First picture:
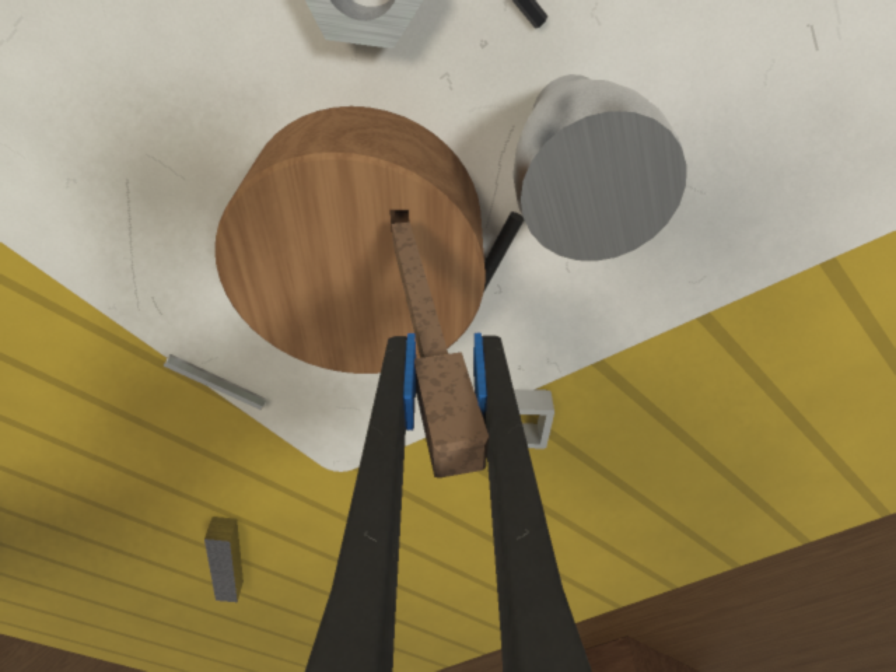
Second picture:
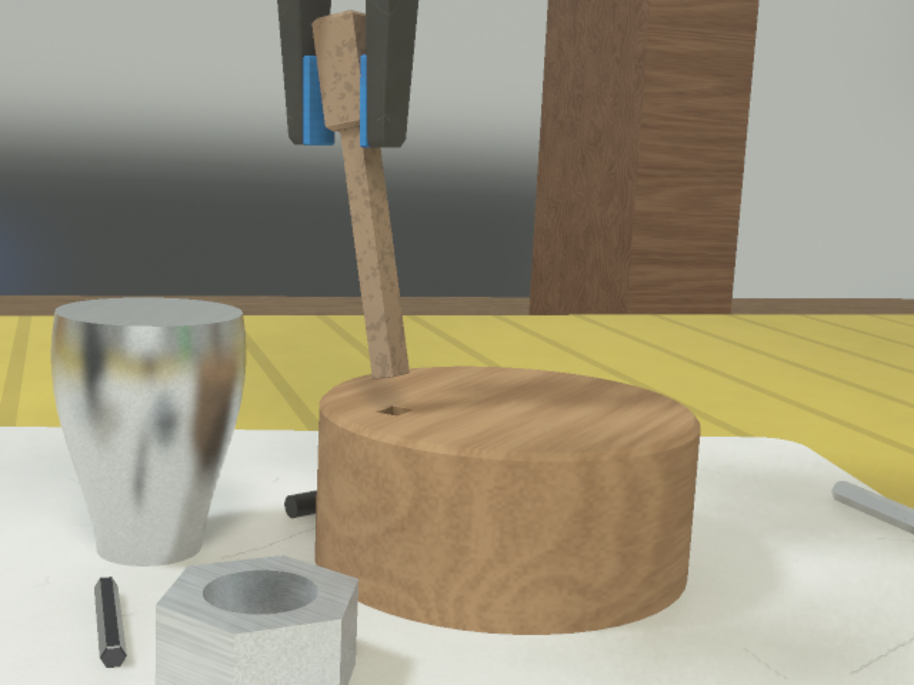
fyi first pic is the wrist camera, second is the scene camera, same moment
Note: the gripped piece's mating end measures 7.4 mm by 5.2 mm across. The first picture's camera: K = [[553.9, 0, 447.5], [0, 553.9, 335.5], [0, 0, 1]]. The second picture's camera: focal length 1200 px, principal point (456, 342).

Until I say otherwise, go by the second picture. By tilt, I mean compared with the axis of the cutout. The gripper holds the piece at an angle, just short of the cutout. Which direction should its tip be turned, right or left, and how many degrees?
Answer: Left, 10 degrees
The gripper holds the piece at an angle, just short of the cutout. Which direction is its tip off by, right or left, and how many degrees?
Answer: Right, 10 degrees
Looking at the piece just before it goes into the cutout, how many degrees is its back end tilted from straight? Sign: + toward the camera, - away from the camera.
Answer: -8°
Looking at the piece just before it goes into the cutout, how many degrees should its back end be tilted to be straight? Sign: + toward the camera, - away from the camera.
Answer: +8°
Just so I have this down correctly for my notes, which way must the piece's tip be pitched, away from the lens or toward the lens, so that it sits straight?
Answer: Away
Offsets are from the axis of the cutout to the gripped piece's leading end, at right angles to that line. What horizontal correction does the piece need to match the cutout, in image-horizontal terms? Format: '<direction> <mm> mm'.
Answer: right 1.1 mm
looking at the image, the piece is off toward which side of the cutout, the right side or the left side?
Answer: the left side
